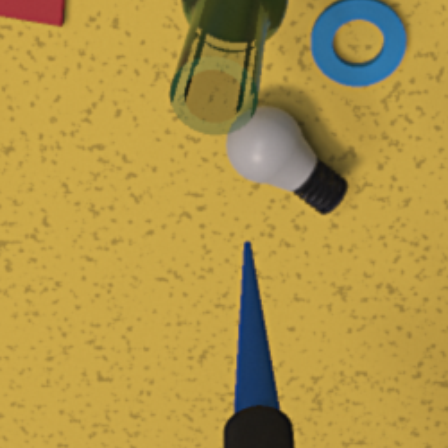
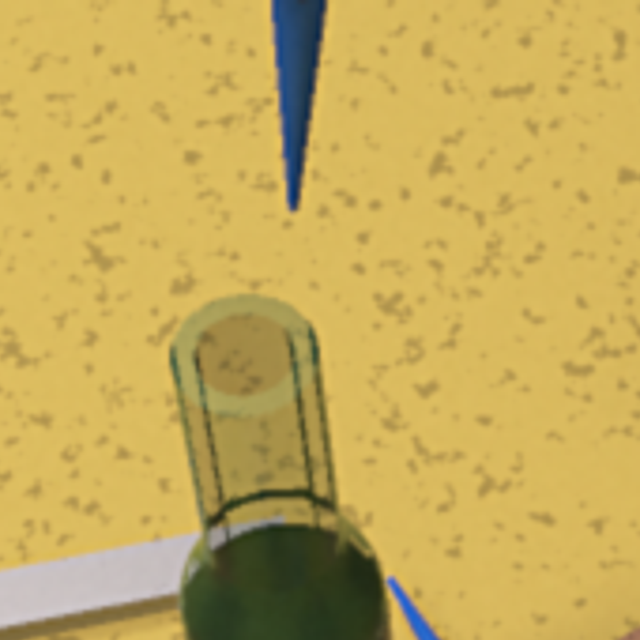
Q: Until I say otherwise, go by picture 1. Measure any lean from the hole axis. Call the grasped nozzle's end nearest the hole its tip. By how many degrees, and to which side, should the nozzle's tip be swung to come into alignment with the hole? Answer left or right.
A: 6 degrees, right
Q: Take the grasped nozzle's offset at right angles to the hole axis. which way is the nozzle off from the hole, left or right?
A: right
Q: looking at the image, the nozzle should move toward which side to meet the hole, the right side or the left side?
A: the left side
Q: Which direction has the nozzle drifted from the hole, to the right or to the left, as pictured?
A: It has drifted to the right.
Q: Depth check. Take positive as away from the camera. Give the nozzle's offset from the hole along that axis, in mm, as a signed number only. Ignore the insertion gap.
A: +6
